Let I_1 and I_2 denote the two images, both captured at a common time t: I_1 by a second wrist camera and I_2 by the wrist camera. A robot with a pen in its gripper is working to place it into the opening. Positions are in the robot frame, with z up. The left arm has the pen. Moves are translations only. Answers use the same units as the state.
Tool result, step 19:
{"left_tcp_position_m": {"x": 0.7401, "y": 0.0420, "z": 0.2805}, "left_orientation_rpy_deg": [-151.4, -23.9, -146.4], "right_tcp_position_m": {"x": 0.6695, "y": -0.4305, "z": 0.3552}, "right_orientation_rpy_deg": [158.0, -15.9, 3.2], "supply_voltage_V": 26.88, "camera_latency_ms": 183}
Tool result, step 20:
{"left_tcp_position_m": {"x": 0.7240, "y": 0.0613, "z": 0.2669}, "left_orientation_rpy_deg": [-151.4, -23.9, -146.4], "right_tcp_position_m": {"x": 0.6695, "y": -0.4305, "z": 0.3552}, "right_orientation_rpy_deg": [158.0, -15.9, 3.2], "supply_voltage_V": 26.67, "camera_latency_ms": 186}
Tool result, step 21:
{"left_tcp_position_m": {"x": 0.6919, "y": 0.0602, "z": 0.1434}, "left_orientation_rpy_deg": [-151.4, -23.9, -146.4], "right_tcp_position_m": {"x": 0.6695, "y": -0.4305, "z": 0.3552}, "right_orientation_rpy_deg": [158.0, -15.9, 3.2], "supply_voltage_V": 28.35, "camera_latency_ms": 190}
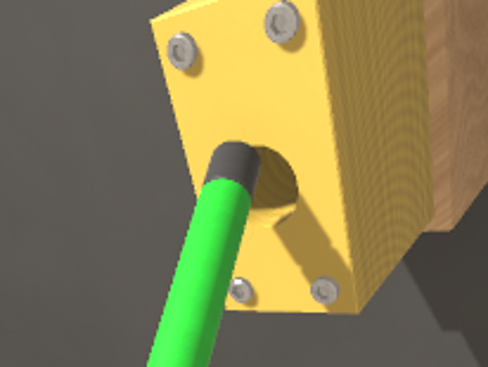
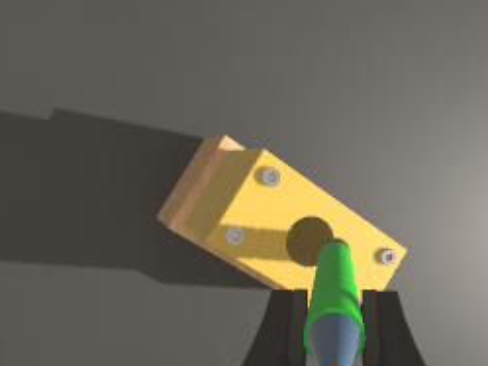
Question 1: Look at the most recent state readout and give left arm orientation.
[-151.4, -23.9, -146.4]
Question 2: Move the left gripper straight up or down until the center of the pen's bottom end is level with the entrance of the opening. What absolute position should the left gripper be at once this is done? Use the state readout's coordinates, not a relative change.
{"x": 0.6919, "y": 0.0602, "z": 0.1399}
